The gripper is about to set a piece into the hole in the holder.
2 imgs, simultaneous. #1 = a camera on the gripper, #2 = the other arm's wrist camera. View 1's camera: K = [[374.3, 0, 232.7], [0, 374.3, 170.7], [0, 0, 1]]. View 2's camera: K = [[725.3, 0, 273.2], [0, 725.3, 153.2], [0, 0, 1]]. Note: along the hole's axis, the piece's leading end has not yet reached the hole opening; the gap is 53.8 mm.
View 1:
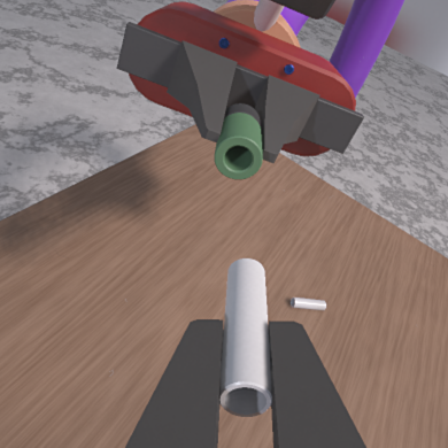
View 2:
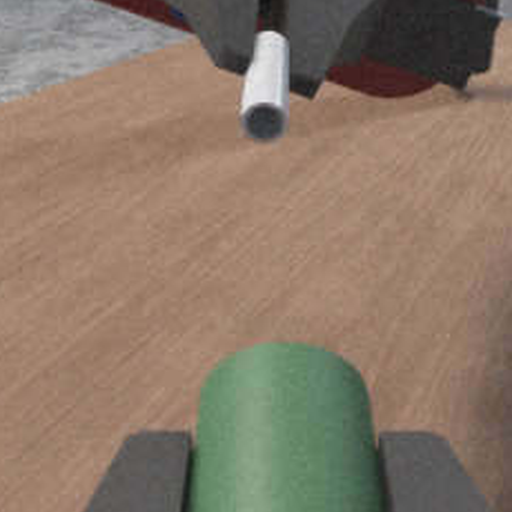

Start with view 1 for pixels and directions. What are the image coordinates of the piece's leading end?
(246, 273)
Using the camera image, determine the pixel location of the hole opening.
(238, 159)
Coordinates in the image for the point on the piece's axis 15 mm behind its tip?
(245, 332)
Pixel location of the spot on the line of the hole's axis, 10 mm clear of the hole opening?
(237, 173)
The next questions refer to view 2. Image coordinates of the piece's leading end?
(264, 123)
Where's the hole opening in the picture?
(284, 400)
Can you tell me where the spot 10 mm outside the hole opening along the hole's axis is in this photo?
(283, 326)
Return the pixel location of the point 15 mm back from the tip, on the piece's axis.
(267, 78)
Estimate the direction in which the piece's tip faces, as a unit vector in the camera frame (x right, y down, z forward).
[-0.02, 0.56, -0.83]
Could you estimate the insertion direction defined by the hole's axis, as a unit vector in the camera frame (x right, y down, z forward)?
[0.00, 0.51, -0.86]
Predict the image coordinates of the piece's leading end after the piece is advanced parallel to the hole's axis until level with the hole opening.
(258, 388)
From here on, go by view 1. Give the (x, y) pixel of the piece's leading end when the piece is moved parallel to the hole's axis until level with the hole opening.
(247, 157)
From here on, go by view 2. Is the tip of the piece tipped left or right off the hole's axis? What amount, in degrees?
1° left
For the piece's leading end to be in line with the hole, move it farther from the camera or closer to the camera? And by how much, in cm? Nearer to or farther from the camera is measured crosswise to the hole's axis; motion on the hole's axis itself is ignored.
0.17 cm farther
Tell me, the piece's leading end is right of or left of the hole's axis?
left
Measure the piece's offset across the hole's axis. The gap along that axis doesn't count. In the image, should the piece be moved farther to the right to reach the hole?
Yes
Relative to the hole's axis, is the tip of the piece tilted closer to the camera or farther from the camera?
farther
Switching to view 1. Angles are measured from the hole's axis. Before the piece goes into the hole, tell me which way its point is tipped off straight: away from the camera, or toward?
Away
